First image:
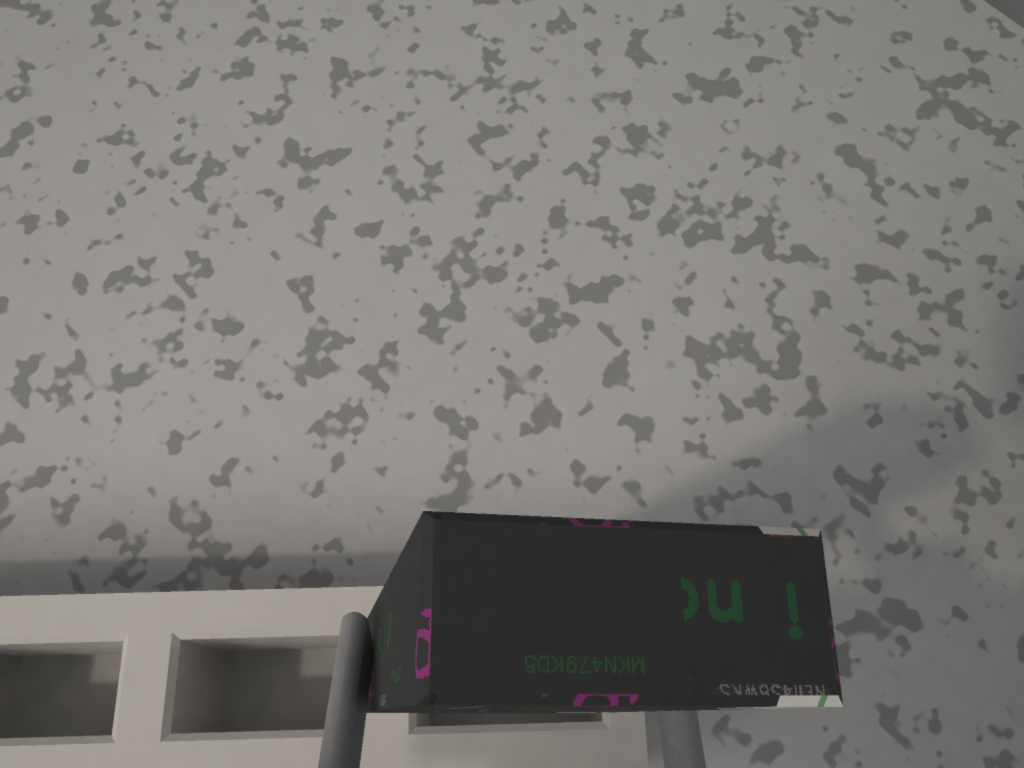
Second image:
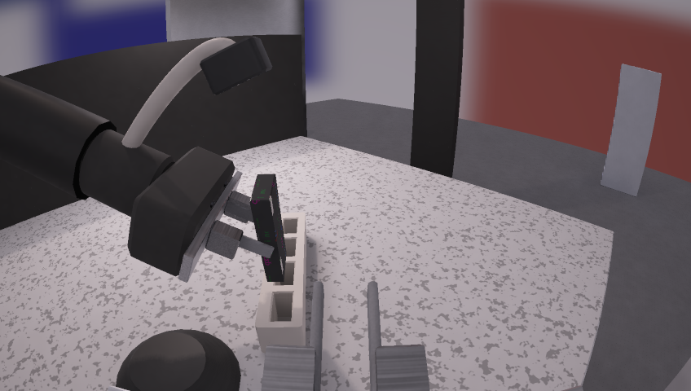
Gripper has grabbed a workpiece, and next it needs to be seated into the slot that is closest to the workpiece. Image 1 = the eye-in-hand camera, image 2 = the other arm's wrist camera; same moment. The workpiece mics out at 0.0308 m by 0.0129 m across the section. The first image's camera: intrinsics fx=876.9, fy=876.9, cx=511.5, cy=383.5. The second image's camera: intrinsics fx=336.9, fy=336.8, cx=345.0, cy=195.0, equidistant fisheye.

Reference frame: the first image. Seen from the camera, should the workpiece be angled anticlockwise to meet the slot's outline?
Yes

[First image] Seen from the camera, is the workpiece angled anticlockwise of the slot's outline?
No

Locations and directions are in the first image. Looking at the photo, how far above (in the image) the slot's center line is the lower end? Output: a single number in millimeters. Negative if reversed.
-0.4

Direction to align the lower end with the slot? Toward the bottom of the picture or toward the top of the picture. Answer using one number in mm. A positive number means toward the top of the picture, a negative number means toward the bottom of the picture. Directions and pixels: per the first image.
0.4

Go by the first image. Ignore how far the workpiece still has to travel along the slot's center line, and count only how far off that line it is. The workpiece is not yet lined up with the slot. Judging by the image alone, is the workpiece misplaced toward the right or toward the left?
Toward the left

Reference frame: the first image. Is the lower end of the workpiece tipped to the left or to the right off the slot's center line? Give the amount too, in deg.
12 degrees left

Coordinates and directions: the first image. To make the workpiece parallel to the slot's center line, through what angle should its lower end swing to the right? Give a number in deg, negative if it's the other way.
12

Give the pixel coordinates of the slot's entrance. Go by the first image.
[508, 676]

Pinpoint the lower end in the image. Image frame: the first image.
[465, 667]

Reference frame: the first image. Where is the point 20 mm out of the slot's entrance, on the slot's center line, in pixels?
[507, 670]

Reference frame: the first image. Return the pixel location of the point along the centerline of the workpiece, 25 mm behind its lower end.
[497, 657]

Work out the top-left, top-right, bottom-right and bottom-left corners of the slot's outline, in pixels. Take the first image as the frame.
[416, 632], [597, 627], [603, 721], [415, 726]

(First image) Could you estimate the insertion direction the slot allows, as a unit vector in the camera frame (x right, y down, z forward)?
[0.00, 0.36, 0.93]

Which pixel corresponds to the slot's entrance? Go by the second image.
[281, 305]

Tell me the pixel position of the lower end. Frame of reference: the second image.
[277, 267]

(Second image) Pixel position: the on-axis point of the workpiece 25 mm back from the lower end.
[273, 244]

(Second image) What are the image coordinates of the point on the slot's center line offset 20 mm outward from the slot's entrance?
[279, 287]

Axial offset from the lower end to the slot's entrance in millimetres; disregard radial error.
35.6 mm

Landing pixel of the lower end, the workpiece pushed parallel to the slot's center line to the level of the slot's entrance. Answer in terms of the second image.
[282, 300]

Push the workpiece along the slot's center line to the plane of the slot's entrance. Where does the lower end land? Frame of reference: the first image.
[475, 678]
